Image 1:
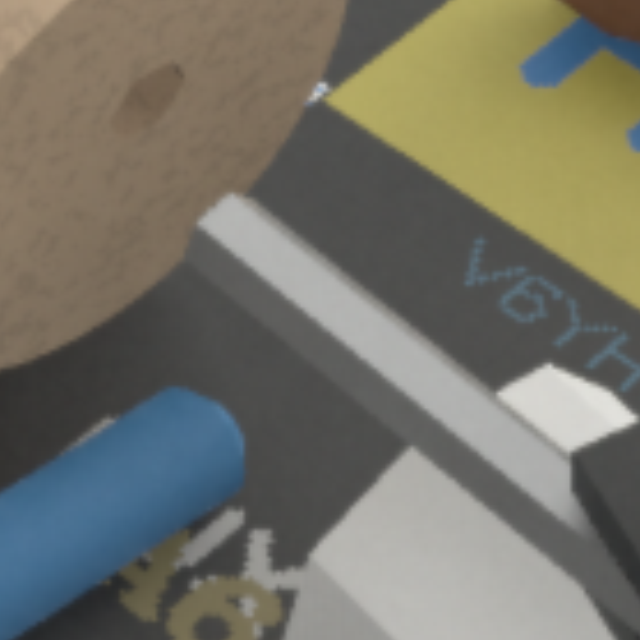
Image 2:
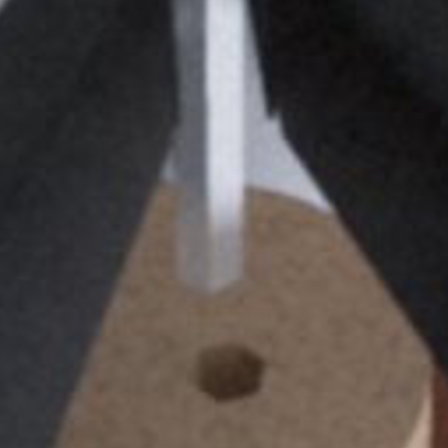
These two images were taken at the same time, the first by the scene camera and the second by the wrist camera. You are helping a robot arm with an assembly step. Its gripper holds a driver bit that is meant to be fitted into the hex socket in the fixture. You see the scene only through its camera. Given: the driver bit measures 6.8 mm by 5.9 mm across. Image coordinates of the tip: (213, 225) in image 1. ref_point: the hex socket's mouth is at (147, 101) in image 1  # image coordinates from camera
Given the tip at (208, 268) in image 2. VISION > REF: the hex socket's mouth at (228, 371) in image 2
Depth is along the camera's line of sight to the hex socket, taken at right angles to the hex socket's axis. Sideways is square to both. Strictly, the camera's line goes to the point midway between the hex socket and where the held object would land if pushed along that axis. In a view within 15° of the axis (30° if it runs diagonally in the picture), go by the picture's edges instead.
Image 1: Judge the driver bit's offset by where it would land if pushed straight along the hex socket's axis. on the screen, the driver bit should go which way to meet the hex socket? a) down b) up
b

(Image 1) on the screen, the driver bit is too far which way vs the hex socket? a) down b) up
a

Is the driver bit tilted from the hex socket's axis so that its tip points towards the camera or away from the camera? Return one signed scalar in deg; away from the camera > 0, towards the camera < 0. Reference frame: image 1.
1

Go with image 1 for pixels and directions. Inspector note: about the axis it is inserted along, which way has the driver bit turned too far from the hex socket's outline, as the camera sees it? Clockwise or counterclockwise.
counterclockwise

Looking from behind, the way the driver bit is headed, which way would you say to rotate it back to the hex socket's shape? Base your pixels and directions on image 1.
Clockwise.

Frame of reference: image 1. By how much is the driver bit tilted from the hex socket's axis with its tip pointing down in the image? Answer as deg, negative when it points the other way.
2

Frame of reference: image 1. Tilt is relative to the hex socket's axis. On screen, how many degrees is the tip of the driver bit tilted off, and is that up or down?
2°, down
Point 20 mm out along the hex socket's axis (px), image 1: (341, 267)
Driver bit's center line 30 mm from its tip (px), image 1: (529, 481)
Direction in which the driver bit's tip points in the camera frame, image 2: [0.02, 0.82, 0.57]
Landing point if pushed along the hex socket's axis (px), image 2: (212, 344)
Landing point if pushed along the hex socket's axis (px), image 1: (114, 138)
